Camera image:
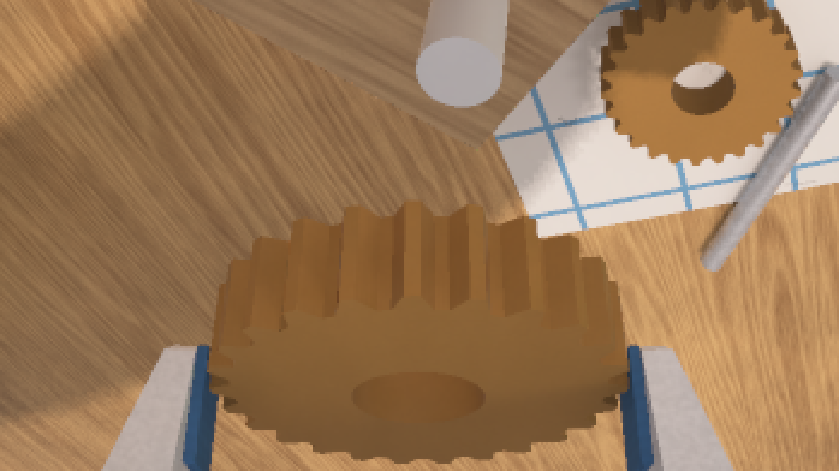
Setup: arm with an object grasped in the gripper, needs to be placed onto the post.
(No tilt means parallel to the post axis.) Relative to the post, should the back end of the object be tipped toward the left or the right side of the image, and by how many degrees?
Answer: Toward the left side, 7.9 degrees
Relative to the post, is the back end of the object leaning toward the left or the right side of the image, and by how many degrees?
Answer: Toward the right side, 7.9 degrees
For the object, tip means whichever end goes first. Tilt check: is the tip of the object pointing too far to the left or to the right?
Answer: left
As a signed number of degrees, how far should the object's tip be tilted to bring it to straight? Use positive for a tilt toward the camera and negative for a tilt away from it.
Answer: -8.1°
